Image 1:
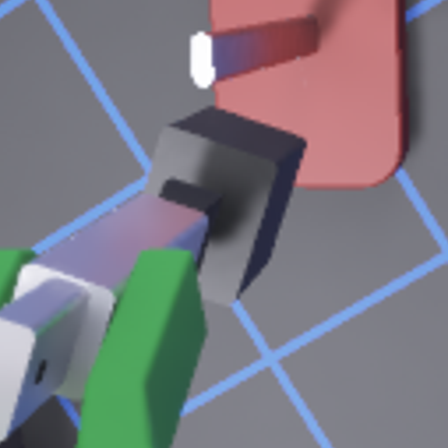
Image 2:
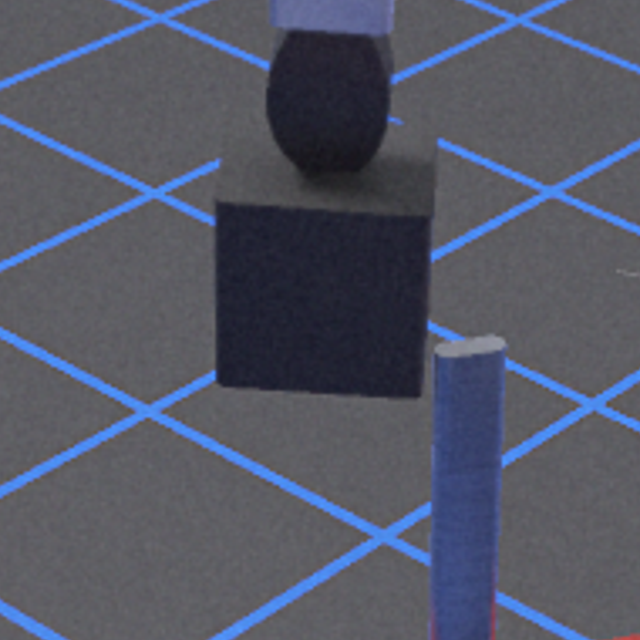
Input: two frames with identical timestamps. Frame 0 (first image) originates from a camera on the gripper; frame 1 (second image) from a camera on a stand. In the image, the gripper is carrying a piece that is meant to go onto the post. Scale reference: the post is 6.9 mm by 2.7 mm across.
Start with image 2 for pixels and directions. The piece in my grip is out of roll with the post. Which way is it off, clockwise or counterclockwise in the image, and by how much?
Clockwise, by 20.0°.
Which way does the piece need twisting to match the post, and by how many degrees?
Counterclockwise, 20.0°
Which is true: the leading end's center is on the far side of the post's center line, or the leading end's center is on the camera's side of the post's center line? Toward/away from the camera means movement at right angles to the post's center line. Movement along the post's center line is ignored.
Camera's side
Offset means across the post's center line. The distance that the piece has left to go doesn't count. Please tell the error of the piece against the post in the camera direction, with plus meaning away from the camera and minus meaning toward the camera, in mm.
-10.5 mm
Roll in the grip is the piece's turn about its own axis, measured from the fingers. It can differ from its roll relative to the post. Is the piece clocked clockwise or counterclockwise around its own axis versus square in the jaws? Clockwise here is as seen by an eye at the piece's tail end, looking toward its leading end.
Clockwise
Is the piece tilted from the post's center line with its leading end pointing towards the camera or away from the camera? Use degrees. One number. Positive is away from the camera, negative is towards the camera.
5.8
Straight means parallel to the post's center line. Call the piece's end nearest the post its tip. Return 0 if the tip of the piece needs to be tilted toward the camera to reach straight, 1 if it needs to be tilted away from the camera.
0
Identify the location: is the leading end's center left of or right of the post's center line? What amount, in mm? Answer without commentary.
Left, 13.1 mm
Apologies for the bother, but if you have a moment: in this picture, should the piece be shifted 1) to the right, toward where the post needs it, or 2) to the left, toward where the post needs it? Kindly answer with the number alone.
1
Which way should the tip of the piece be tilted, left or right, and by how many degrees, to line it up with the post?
Right, 1.5 degrees
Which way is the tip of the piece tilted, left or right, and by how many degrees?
Left, 1.5 degrees
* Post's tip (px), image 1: (202, 60)
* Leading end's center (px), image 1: (237, 186)
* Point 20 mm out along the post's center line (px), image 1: (141, 74)
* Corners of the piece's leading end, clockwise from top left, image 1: (206, 103), (309, 138), (267, 267), (166, 233)
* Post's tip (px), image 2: (470, 346)
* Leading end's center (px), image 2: (324, 347)
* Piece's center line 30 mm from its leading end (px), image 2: (331, 55)
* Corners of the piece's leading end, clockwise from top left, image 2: (229, 294), (429, 308), (422, 402), (214, 389)
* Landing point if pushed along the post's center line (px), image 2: (324, 406)
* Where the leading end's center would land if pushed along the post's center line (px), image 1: (252, 178)
